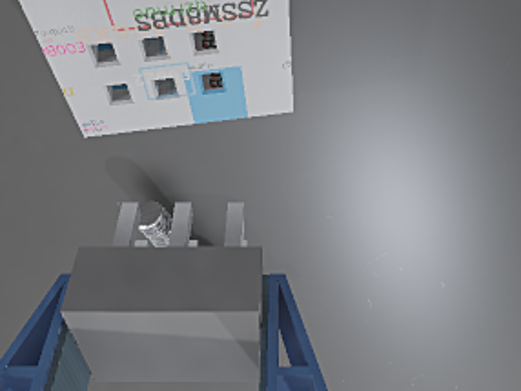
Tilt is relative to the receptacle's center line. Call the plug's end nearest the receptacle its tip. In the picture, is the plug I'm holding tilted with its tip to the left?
No

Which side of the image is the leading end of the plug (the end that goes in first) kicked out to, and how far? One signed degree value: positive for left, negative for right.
-7.9°

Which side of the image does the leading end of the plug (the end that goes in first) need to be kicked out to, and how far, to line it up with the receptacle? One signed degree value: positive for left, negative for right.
7.9°

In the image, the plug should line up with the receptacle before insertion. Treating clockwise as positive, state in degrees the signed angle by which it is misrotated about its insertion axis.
+3.3°

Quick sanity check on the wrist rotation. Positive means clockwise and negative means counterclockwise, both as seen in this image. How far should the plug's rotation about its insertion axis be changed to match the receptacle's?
-3.3°

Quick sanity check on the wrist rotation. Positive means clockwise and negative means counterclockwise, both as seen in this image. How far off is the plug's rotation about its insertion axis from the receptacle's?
3.3°

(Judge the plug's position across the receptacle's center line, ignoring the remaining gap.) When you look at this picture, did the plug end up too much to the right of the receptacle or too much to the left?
right

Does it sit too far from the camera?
Yes.

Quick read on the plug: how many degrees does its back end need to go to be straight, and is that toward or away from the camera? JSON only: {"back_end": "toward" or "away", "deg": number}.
{"back_end": "away", "deg": 9.0}

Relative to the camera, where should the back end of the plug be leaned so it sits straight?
Away from the camera
